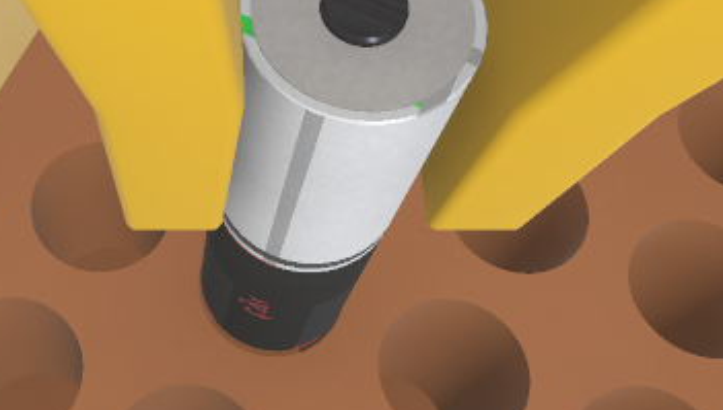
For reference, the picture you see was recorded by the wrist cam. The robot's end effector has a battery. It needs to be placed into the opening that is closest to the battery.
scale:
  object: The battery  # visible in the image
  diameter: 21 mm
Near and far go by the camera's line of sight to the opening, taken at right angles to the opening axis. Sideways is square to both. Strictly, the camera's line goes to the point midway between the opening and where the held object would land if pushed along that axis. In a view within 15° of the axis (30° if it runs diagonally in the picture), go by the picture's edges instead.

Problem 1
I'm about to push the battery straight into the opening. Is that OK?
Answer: Yes. It's lined up and straight, so guide it straight in.
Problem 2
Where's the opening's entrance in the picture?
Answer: [271, 285]
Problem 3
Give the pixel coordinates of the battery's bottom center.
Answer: [272, 281]
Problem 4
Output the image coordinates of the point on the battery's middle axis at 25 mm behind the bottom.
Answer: [294, 215]
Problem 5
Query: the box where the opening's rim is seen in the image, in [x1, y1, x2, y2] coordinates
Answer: [198, 218, 344, 356]
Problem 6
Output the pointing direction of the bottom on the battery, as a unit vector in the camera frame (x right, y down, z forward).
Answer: [0.00, 0.42, 0.91]
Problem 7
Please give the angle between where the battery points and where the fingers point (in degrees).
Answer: 3
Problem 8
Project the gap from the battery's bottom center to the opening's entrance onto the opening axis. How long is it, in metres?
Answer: 0.0020 m
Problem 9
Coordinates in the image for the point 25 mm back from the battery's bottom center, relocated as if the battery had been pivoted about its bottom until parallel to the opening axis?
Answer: [294, 215]
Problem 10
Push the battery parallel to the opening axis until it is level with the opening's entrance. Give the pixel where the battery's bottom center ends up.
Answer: [271, 285]
